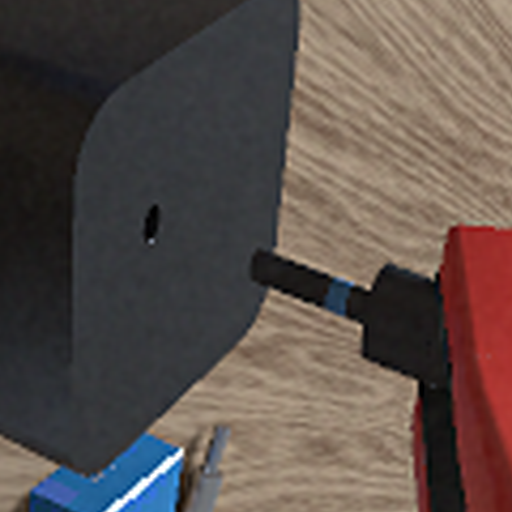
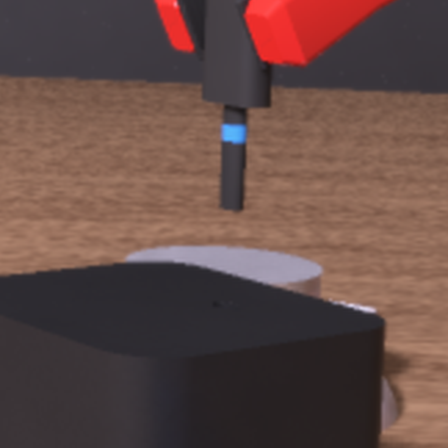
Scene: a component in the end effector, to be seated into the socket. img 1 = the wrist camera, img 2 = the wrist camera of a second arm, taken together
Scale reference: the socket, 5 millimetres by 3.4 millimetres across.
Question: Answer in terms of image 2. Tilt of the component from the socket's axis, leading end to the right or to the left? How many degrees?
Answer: 0.0°
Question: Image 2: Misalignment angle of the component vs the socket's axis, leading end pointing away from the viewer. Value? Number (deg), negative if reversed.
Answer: 0.0
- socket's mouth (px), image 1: (152, 223)
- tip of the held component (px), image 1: (255, 264)
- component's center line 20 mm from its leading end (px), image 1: (416, 327)
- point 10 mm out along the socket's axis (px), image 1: (225, 252)
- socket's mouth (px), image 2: (227, 305)
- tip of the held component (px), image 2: (231, 209)
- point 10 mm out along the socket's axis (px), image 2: (230, 236)
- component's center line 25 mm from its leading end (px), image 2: (238, 35)
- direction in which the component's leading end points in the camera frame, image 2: [-0.04, 1.00, 0.01]
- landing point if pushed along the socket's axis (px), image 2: (227, 305)
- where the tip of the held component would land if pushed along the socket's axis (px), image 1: (152, 223)
